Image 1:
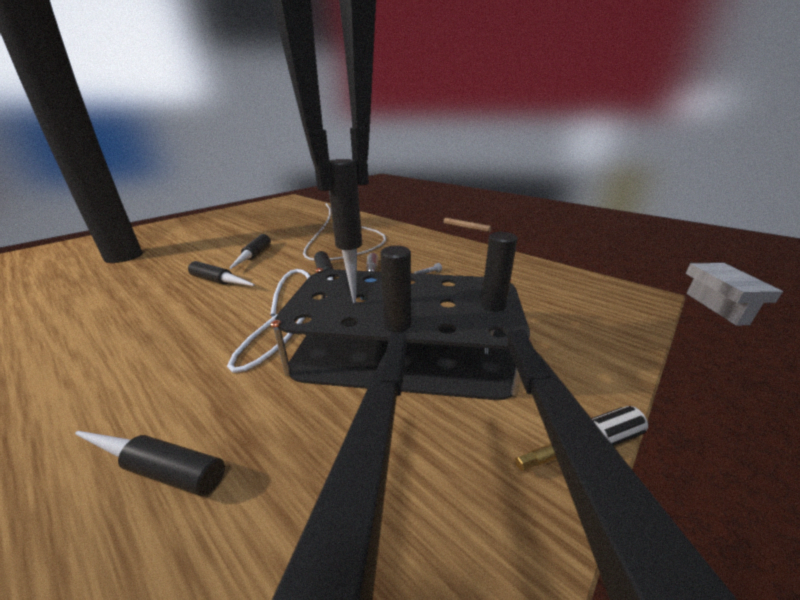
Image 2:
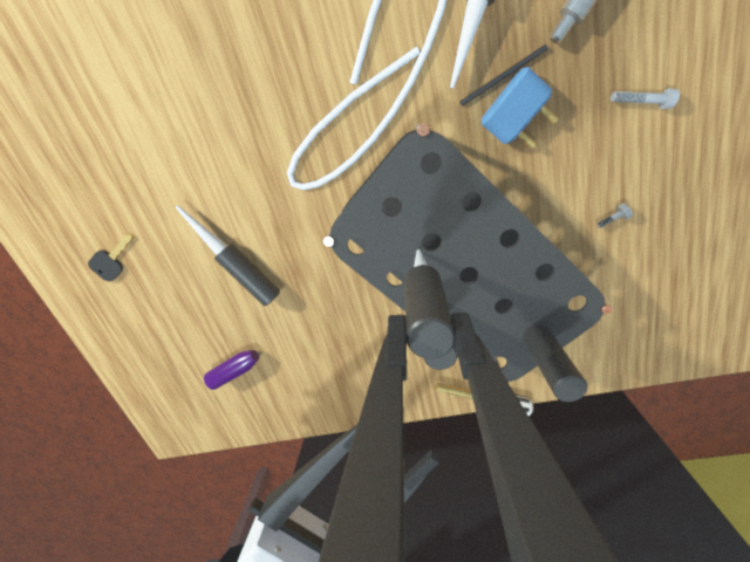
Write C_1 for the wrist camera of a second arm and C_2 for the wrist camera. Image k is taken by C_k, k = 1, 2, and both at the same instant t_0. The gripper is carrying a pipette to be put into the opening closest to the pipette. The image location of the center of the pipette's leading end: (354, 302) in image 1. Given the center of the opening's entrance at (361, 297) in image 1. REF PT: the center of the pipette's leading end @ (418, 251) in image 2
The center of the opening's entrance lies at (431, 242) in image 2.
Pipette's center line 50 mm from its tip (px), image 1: (348, 240)
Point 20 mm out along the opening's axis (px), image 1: (359, 275)
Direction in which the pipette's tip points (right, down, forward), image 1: [0.01, 0.86, 0.50]
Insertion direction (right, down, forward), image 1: [0.01, 0.86, 0.50]
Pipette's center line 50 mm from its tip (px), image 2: (423, 283)
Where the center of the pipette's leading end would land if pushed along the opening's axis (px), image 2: (418, 250)
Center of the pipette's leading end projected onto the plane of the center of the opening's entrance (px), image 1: (354, 303)
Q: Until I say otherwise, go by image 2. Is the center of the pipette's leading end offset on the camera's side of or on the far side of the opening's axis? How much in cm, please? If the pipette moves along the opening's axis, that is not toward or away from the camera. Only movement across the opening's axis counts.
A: Far side, 0.35 cm
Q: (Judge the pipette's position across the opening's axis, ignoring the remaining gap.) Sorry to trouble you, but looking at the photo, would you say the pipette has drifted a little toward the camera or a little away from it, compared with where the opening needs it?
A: away
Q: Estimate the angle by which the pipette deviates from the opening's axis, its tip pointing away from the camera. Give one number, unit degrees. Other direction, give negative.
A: 0
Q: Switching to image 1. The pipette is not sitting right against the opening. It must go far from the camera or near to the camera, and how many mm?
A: Far from the camera, by 8.5 mm.
